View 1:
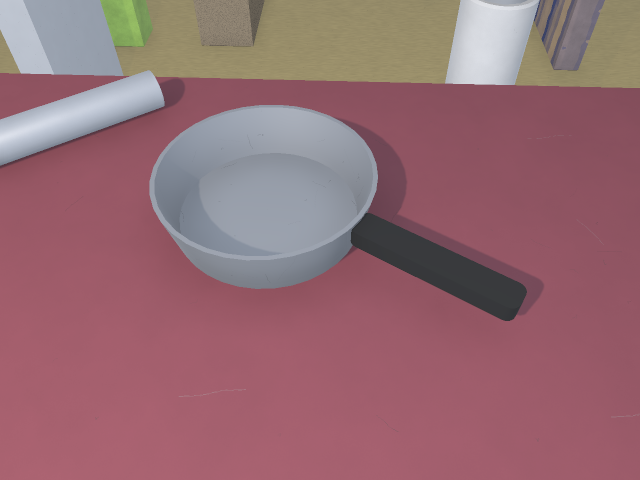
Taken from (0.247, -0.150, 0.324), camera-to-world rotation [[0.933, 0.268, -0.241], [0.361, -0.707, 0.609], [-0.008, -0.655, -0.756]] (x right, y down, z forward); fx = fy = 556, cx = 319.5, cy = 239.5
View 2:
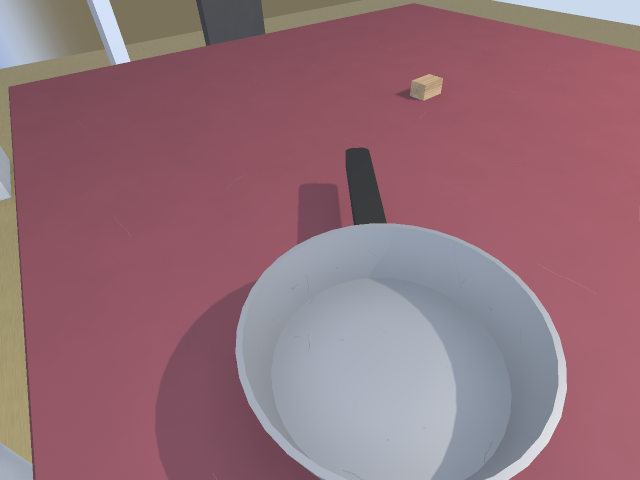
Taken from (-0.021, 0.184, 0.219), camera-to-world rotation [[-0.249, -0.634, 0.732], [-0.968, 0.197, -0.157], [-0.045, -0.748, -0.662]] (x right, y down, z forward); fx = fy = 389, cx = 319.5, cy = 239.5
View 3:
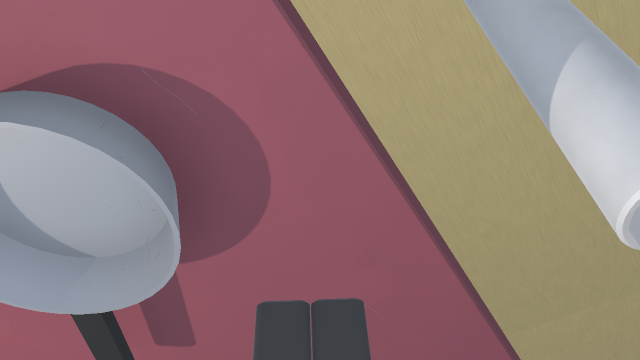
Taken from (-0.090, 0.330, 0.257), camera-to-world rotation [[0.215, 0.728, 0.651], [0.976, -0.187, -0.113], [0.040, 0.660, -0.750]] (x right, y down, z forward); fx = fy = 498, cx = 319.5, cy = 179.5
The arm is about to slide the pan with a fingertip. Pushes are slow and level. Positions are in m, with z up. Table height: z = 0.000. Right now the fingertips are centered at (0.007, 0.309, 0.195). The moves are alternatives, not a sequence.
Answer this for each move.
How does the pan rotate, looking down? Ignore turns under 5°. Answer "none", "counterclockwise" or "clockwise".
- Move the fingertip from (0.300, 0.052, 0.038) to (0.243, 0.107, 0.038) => counterclockwise
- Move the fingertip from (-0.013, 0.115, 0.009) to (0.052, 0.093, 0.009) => counterclockwise
